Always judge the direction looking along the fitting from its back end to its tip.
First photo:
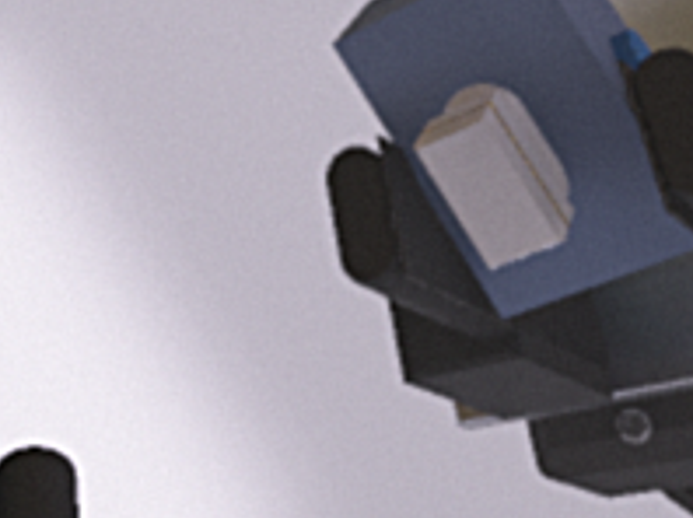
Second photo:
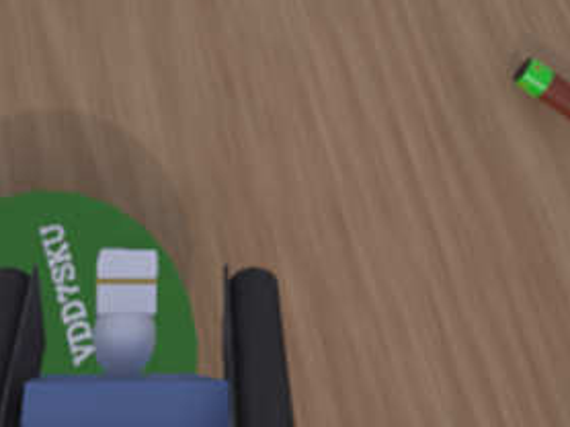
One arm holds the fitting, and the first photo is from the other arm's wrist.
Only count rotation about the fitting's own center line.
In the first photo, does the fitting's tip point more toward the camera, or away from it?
Toward
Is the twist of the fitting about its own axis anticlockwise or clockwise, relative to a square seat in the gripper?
Clockwise
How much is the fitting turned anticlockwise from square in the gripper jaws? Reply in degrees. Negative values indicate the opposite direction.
-7
